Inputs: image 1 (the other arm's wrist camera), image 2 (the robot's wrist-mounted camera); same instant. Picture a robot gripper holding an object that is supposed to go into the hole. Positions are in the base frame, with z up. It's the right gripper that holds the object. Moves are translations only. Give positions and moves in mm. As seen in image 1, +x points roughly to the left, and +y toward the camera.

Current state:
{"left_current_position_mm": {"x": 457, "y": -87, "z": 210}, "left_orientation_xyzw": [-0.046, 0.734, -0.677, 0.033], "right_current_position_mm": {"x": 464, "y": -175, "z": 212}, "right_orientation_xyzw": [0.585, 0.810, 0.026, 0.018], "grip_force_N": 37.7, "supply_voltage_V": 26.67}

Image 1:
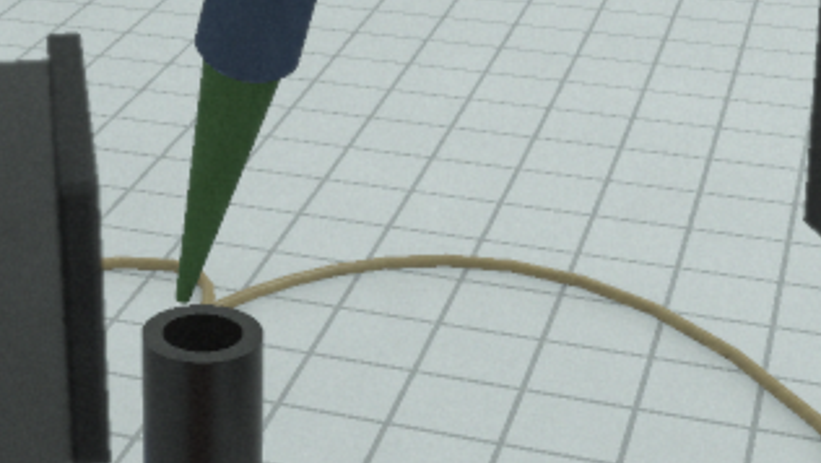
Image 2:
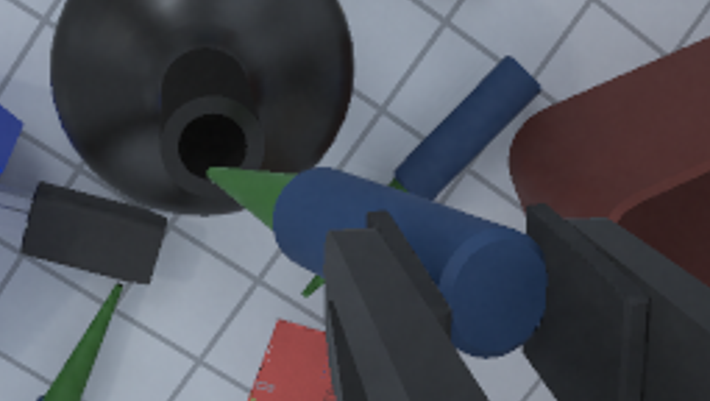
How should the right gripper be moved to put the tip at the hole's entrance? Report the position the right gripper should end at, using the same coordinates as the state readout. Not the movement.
{"x": 461, "y": -176, "z": 206}
